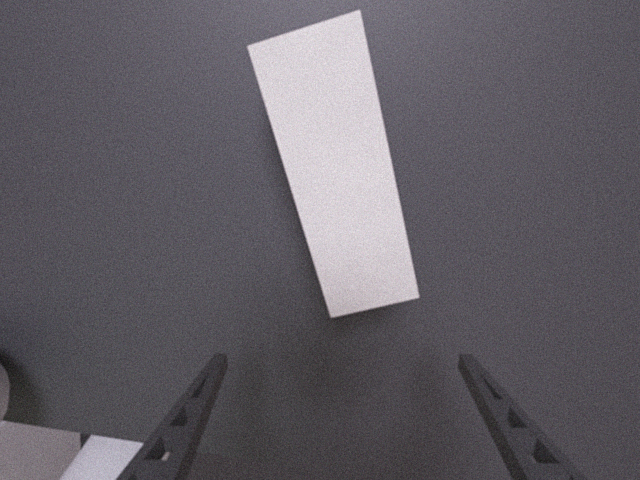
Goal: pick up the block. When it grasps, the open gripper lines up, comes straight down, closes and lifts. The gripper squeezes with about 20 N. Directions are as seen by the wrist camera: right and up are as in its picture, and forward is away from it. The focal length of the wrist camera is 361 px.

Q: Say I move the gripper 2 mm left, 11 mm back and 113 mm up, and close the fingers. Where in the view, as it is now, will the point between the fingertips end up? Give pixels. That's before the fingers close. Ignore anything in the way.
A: [338, 22]

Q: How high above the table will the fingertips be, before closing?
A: 14 mm

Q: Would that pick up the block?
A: No.

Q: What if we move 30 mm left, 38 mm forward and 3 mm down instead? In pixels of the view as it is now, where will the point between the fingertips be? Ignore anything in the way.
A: [272, 339]
